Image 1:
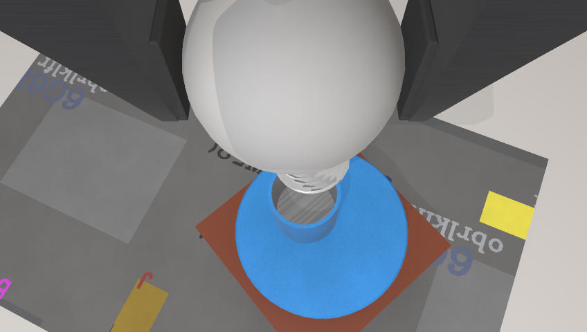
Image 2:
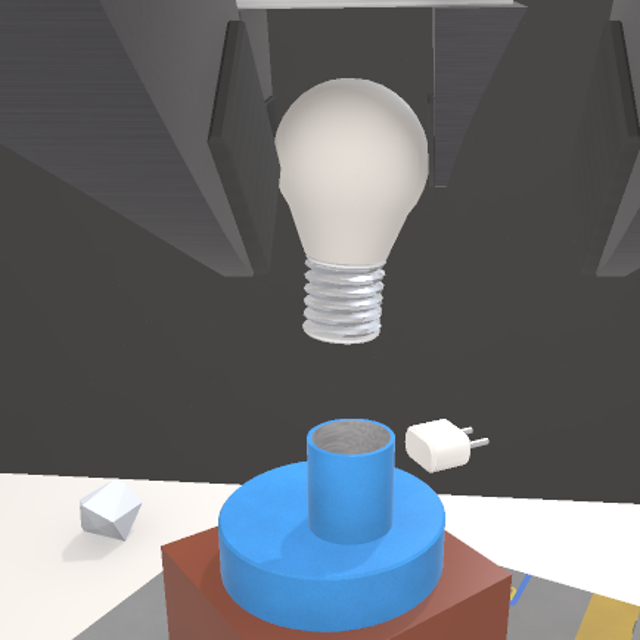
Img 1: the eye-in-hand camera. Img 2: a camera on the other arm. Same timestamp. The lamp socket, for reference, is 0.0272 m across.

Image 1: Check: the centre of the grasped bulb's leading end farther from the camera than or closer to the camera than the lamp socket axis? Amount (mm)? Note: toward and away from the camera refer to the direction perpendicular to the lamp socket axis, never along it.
farther, 0.1 mm
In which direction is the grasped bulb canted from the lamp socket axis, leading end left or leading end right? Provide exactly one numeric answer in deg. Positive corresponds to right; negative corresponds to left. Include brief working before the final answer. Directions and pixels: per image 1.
Leading end at (311, 158)
50 mm back along its center line: (295, 79)
If it were straight, that would be at (308, 80)
The difference has a component of 12.3 px left
At about 4.39 px/mm, that's 12.3 / 4.39 = 2.8 mm
Its top leans asin(2.8 / 50) = 3° that way, so its leading end points right
Answer: 3
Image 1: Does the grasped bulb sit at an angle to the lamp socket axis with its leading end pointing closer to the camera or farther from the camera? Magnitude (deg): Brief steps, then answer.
If it were straight, the grasped bulb would be seen about 21° from end-on
It's seen about 22° from end-on
Its top leans 22 - 21 = 1° farther from the camera, so its leading end points closer to the camera
Answer: closer, 1 degree
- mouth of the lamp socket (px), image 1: (304, 192)
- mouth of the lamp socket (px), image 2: (351, 436)
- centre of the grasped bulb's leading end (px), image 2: (341, 331)
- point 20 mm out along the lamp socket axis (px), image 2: (351, 382)
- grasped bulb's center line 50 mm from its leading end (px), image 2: (350, 177)
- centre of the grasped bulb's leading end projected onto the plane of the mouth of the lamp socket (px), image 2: (341, 436)
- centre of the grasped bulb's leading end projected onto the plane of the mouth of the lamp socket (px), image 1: (312, 191)
